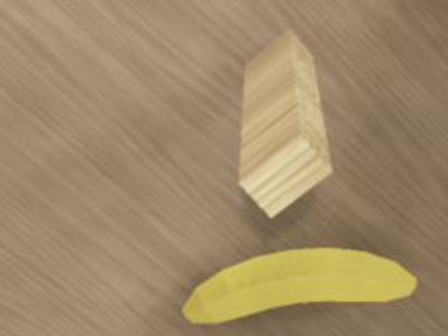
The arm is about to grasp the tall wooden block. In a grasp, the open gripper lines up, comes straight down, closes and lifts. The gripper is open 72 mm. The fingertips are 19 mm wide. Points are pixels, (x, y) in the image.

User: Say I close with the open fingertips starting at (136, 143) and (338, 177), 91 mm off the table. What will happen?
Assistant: A finger catches its edge, and pushes it aside.
